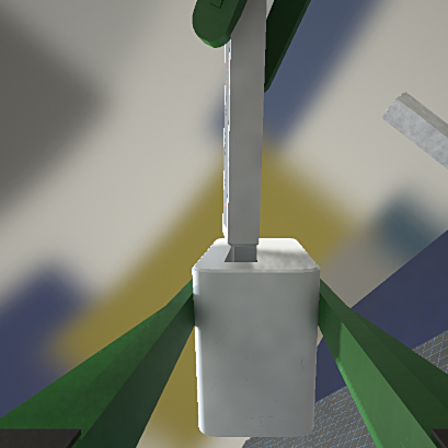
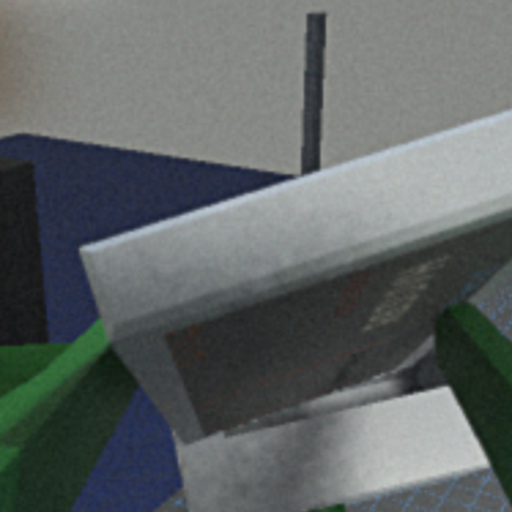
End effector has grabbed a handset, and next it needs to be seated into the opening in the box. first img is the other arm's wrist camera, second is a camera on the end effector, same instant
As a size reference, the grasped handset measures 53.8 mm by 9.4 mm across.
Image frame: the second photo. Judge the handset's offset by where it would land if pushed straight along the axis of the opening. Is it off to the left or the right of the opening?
left
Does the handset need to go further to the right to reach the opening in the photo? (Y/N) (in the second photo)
Y
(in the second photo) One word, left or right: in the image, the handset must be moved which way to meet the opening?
right
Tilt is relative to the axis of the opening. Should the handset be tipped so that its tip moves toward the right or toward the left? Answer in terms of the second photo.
Its tip should move toward the right.
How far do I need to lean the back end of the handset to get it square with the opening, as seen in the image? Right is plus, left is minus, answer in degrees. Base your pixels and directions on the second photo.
-3.0°
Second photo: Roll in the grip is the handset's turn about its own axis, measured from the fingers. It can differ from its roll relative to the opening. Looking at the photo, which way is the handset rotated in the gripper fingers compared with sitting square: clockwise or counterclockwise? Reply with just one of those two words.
counterclockwise
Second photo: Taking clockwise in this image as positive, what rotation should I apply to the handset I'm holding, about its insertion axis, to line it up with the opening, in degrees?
+6.8°
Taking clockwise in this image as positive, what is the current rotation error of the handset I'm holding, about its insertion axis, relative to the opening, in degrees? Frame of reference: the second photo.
-6.8°
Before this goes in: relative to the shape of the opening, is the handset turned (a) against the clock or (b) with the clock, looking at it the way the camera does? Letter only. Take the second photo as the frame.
a
